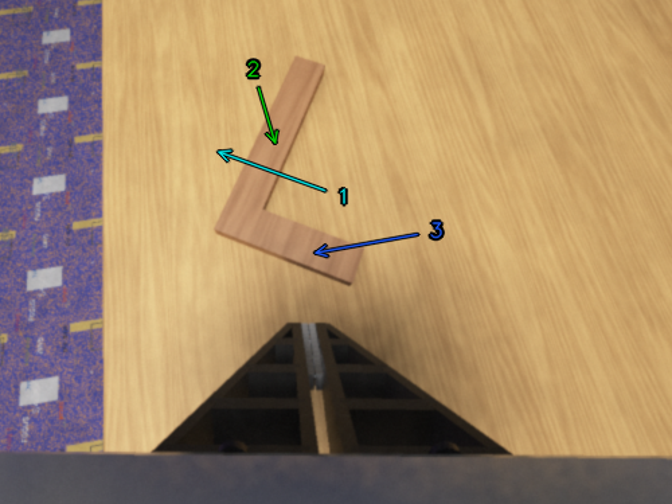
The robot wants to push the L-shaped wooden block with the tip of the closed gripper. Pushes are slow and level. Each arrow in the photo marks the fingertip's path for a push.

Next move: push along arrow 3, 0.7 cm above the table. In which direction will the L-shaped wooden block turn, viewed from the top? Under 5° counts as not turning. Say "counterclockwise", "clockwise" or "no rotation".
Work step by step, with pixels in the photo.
The push goes from [417, 234] to [315, 252].
In the photo, it goes mostly left.
The center of mass is at [283, 175].
The push's line passes below the center of mass.
Pushing left, below the center of mass, turns it clockwise.
Answer: clockwise
